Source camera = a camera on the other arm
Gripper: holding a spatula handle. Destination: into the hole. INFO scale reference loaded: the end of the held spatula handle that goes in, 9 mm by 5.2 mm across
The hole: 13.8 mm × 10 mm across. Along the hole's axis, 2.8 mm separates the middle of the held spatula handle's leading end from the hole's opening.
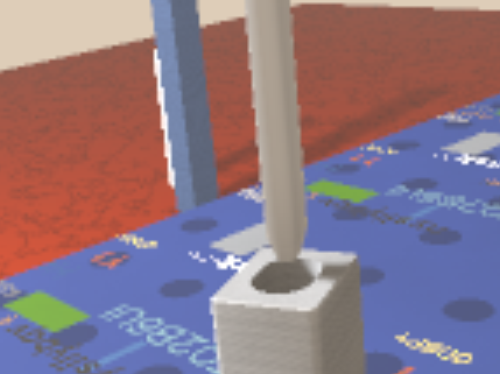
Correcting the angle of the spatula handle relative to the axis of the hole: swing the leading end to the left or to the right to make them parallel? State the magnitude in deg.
0 degrees
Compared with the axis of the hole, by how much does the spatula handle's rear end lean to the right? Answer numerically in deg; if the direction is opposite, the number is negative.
0
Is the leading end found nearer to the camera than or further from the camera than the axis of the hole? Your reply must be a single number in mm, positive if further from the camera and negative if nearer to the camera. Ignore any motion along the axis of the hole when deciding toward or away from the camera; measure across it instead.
1.4
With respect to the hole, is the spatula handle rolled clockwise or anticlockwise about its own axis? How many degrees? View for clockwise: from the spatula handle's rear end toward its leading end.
Unclear from this view: somewhere between 1 degree clockwise and 28 degrees anticlockwise. I'd look again from closer, or from another side.
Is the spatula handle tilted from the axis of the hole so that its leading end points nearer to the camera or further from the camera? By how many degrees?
1 degree further
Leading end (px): [289, 254]
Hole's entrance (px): [287, 275]
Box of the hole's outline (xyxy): [250, 257, 322, 293]
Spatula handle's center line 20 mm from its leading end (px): [278, 132]
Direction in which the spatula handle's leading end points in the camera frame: [0.09, 0.93, 0.35]
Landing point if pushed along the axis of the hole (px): [290, 271]
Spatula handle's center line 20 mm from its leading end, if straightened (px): [278, 132]
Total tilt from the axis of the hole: 1 degree
